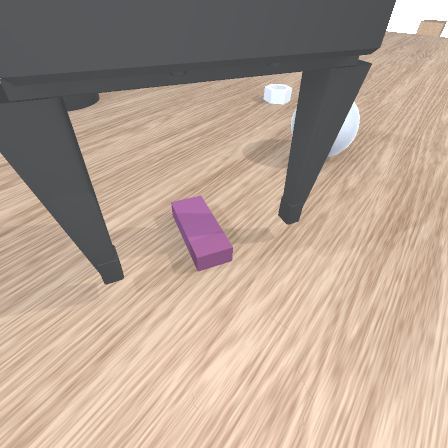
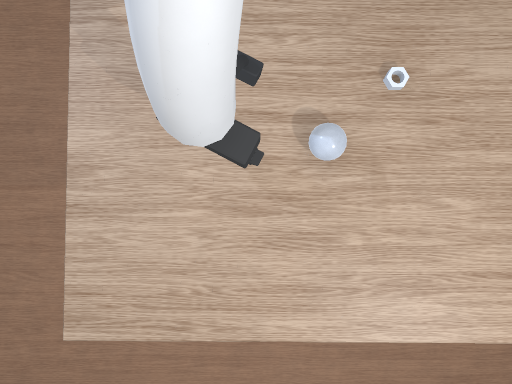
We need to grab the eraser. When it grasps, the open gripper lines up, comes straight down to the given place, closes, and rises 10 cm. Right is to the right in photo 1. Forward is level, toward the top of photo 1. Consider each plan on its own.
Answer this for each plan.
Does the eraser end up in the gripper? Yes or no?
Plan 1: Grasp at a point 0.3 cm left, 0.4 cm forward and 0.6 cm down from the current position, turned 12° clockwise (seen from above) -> Yes
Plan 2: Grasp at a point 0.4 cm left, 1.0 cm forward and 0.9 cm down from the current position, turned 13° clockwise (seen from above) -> Yes
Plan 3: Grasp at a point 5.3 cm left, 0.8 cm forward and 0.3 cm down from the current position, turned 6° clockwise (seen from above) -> No
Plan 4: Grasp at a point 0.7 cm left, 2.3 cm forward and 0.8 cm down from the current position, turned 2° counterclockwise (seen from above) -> Yes
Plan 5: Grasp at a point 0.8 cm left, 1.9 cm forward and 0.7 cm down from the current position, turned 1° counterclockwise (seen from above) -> Yes
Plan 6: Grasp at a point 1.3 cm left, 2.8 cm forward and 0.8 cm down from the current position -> Yes
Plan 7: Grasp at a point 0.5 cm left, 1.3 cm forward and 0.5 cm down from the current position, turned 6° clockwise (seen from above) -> Yes
